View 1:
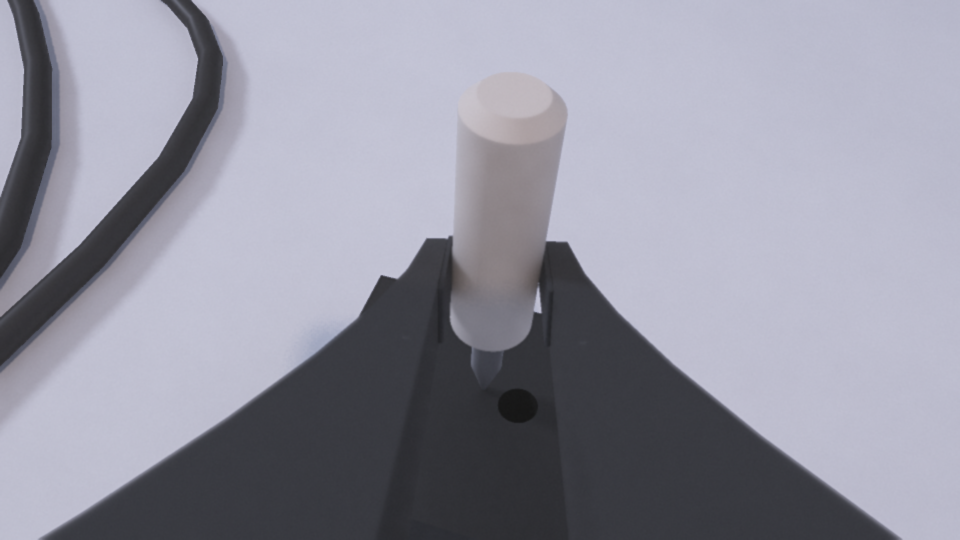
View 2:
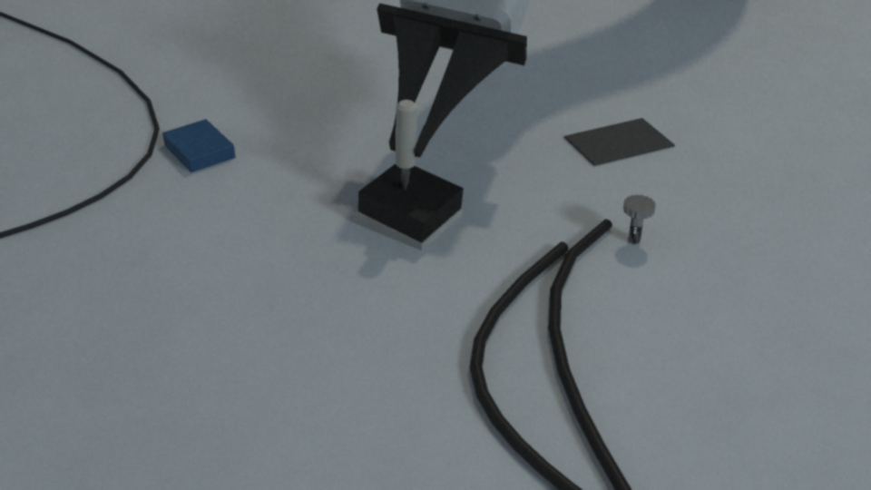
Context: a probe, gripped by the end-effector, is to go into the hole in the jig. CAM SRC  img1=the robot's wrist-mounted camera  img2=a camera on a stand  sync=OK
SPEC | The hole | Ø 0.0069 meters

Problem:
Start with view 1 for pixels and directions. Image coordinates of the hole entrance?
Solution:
(517, 405)
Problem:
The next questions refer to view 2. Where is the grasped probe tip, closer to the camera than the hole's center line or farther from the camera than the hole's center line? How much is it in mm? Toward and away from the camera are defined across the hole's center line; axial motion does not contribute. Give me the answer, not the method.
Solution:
Closer, 4.9 mm
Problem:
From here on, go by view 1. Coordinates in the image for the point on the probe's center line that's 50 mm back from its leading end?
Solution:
(506, 172)
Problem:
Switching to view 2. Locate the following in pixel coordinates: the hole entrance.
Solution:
(397, 185)
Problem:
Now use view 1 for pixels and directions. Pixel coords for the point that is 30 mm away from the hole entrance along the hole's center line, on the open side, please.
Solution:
(526, 291)
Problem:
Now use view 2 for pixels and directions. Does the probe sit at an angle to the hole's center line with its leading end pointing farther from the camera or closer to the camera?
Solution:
Closer
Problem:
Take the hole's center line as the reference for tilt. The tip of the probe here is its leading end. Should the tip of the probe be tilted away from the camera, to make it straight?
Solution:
Yes
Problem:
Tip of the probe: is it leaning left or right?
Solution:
Right.
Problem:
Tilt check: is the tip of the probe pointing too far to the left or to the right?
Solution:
right
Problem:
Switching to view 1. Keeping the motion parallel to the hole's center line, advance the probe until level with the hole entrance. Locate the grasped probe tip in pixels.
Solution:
(483, 388)
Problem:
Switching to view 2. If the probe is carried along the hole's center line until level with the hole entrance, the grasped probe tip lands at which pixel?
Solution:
(404, 190)
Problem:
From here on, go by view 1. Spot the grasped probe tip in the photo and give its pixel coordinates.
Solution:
(483, 388)
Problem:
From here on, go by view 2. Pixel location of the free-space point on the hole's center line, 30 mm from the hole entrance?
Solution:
(400, 145)
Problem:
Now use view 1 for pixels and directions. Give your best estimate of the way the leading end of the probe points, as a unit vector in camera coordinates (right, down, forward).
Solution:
[-0.05, 0.65, 0.76]
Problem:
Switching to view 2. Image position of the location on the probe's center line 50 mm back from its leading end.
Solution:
(406, 120)
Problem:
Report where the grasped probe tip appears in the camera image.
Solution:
(405, 190)
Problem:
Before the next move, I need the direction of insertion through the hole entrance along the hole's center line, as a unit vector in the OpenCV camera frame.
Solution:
[-0.08, 0.77, 0.64]
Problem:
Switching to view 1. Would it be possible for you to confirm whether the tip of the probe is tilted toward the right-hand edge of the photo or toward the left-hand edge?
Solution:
It is tilted toward the left-hand edge.
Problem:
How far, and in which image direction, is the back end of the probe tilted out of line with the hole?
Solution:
3° to the right
